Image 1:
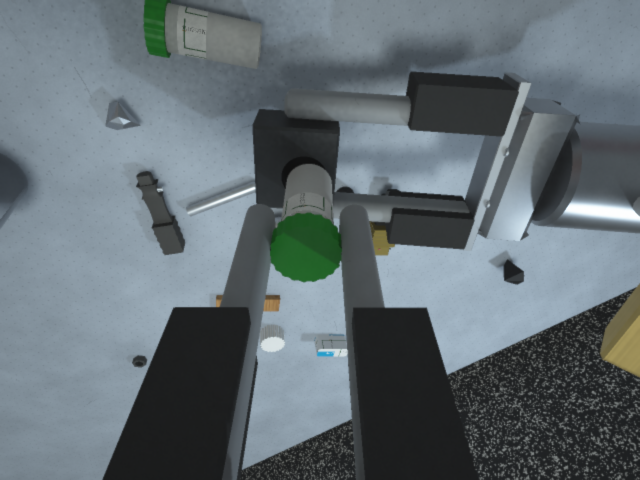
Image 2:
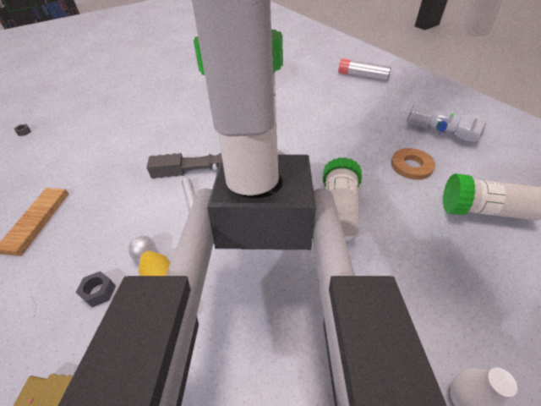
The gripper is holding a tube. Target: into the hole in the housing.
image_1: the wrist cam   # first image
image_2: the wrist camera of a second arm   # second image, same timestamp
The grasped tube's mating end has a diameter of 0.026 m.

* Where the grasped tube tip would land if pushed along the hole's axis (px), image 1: (309, 181)
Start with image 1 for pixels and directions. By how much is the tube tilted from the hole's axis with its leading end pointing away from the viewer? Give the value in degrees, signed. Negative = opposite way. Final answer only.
-2
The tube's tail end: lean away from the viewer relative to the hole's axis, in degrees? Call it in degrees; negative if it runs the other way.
2
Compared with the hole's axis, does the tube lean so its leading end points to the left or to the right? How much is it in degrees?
0°
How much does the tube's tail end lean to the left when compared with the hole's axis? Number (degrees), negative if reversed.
0
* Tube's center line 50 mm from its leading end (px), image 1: (306, 236)
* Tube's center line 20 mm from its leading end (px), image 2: (248, 144)
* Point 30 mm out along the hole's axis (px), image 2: (254, 127)
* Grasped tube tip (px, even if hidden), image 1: (309, 183)
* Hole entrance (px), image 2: (256, 181)
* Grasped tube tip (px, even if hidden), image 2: (252, 180)
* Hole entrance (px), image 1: (304, 178)
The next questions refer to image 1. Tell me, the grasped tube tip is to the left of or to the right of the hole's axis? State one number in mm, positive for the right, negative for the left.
3.0
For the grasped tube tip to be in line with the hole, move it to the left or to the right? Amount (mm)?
Left, 3.0 mm
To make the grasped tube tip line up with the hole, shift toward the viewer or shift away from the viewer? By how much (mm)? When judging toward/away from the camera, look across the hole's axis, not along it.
Toward, 1.8 mm
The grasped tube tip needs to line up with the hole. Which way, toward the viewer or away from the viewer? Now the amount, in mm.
Toward, 1.8 mm
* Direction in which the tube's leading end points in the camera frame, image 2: [0.04, 0.77, 0.64]
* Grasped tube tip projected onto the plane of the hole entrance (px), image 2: (252, 185)
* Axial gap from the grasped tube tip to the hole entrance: 3.1 mm
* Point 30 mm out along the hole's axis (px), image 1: (302, 204)
